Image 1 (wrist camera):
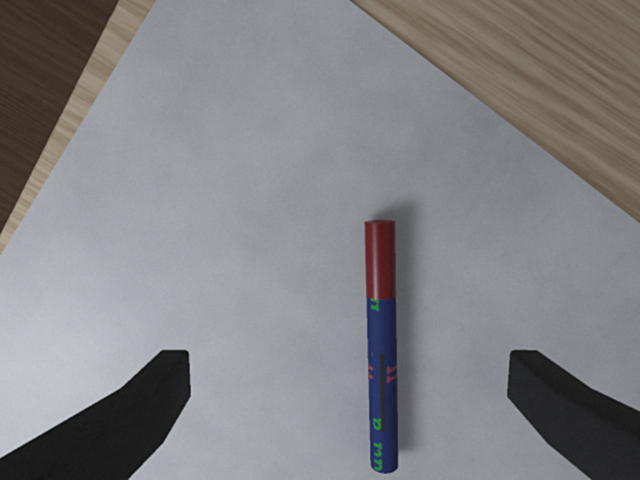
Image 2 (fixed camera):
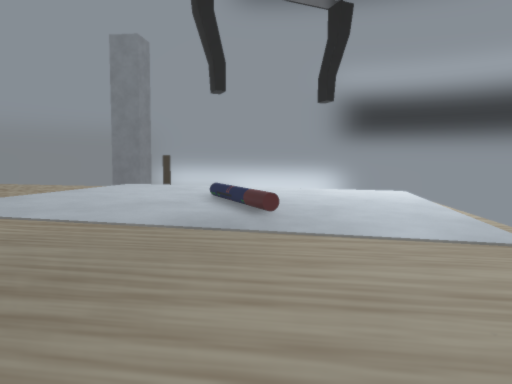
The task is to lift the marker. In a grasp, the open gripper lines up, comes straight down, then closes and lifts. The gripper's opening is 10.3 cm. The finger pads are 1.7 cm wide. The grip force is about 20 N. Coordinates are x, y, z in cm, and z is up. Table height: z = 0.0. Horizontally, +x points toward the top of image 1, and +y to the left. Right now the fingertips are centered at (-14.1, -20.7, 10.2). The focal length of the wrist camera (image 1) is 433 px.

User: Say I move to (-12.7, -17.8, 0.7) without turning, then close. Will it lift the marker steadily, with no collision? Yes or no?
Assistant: No
